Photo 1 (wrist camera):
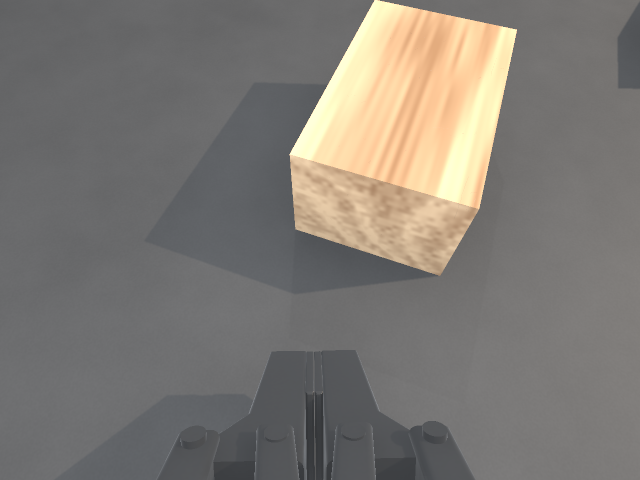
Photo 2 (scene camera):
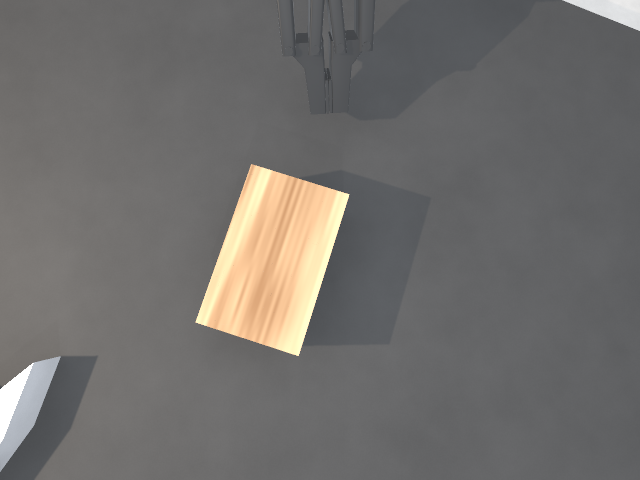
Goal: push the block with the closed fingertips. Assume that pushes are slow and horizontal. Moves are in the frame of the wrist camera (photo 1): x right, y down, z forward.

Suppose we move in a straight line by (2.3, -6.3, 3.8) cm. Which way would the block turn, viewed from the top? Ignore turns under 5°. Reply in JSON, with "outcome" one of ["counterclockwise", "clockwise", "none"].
{"outcome": "none"}

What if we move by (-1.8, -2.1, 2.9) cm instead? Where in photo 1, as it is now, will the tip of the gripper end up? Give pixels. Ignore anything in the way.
(263, 299)

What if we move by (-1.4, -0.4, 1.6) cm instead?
(270, 358)

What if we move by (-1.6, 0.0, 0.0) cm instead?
(259, 389)
